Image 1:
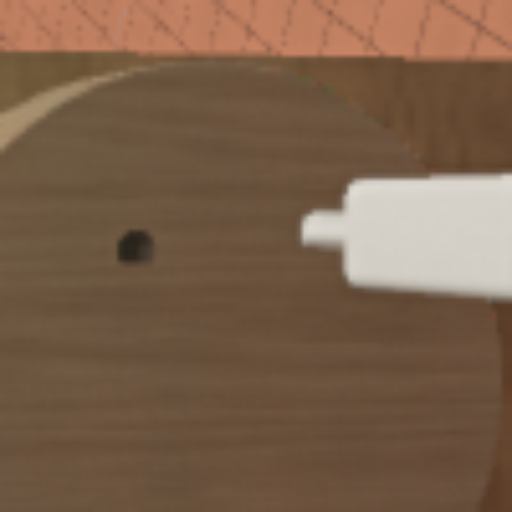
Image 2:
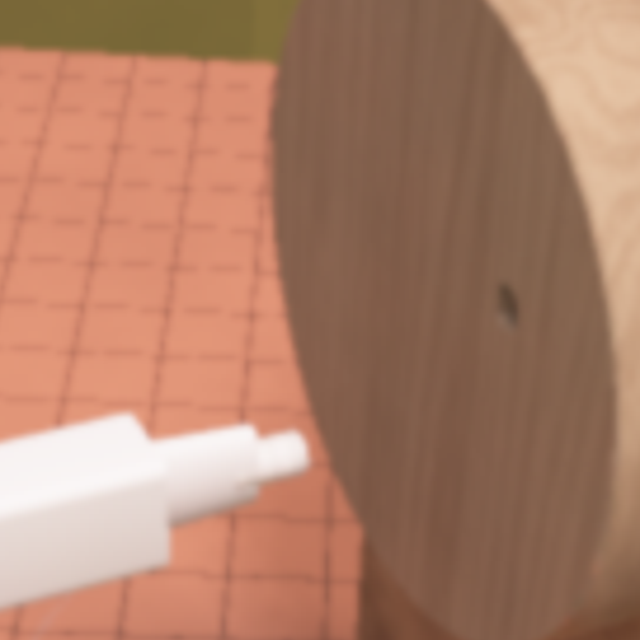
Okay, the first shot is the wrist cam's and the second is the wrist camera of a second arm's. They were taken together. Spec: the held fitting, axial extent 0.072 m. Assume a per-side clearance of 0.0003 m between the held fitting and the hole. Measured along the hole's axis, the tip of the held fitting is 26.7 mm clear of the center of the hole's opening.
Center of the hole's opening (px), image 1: (136, 250)
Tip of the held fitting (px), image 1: (318, 232)
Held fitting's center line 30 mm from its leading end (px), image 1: (479, 235)
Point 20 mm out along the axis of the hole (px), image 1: (206, 254)
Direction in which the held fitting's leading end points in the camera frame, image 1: [-0.24, 0.00, 0.97]
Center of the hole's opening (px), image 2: (506, 307)
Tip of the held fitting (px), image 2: (298, 453)
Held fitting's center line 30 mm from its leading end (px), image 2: (38, 518)
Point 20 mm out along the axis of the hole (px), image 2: (346, 344)
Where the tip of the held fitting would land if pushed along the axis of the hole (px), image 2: (508, 400)
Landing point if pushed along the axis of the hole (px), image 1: (212, 229)

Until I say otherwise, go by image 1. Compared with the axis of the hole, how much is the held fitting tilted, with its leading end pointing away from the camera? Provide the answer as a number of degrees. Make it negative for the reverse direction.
0

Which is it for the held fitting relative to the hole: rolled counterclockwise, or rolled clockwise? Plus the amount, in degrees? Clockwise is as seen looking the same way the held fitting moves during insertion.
Unclear from this view: probably between 13° clockwise and 20° counterclockwise. A closer look or another angle would help.

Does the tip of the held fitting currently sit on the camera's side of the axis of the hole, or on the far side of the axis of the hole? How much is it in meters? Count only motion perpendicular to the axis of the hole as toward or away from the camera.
Far side, 0.0107 m

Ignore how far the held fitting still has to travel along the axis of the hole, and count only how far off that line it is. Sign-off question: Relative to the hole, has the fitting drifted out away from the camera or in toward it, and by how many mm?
Out away from the camera, 10.7 mm

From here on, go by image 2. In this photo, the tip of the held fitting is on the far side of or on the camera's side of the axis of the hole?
Far side

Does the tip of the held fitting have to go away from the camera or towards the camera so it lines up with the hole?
Towards

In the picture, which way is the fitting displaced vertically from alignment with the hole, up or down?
Down
